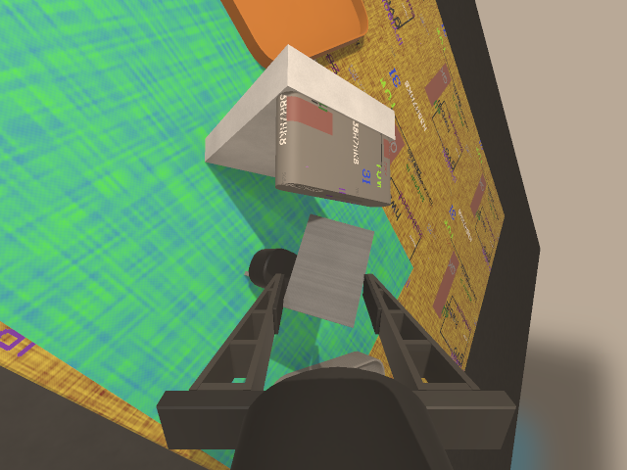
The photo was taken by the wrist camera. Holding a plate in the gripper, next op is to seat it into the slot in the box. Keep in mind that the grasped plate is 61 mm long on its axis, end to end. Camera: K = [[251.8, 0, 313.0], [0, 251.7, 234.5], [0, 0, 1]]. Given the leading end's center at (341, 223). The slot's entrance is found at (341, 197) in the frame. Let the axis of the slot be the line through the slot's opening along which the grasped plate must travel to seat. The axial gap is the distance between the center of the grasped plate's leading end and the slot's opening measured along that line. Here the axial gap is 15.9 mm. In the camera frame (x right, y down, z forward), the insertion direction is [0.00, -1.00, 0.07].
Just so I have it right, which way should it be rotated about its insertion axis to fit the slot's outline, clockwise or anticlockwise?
Clockwise
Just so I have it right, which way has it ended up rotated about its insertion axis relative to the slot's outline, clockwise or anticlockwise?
Anticlockwise
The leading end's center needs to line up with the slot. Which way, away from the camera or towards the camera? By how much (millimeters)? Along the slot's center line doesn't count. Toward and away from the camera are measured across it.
Can't tell exactly from this view: somewhere between 11.0 mm towards and 2.0 mm away. I'd look again from closer, or from another side.
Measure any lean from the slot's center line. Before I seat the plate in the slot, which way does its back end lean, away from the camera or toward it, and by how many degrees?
Toward the camera, by 16 degrees.
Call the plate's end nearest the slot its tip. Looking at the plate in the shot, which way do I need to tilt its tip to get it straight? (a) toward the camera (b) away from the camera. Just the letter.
a
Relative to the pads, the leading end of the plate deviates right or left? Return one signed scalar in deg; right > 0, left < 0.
16
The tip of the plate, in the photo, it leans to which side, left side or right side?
right
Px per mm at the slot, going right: 1.6
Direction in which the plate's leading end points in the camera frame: [0.27, -0.91, 0.30]
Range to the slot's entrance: 16.5 cm
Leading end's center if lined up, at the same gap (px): (341, 222)
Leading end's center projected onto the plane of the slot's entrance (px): (341, 199)
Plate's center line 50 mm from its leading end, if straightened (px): (342, 300)
